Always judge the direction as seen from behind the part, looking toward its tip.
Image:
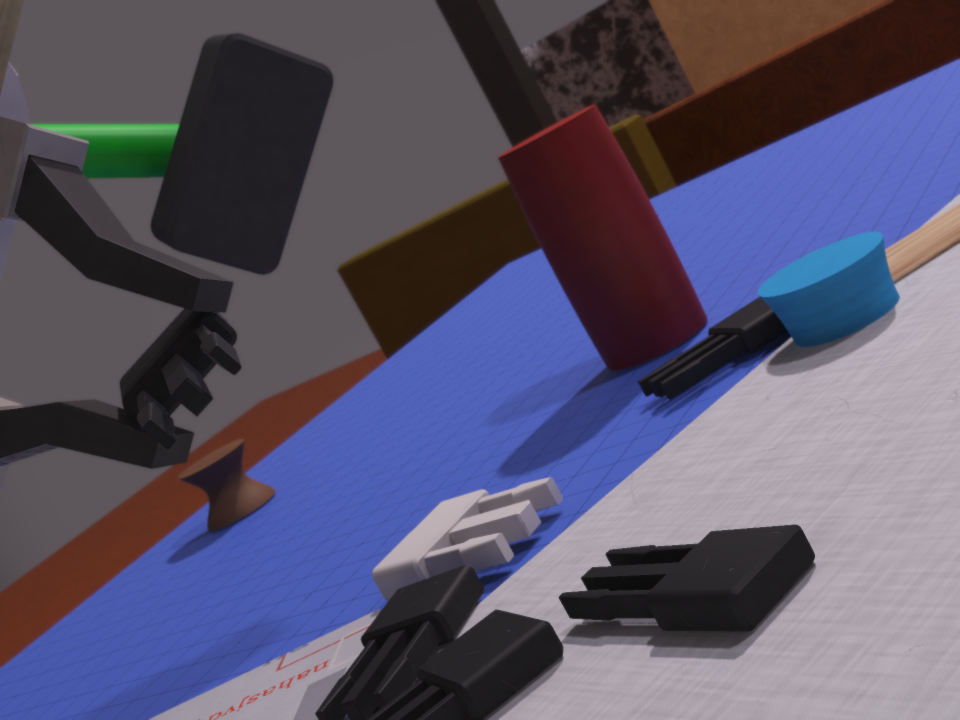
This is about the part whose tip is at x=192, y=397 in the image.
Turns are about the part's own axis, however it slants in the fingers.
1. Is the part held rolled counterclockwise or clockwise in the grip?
counterclockwise
